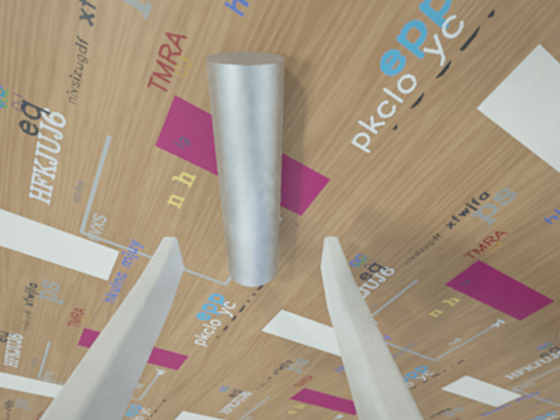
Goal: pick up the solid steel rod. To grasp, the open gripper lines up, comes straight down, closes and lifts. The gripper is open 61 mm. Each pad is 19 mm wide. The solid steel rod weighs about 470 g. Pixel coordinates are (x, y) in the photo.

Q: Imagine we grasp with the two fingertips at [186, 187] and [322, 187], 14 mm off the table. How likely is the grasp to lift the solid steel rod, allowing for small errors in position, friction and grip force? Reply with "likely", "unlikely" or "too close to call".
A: likely
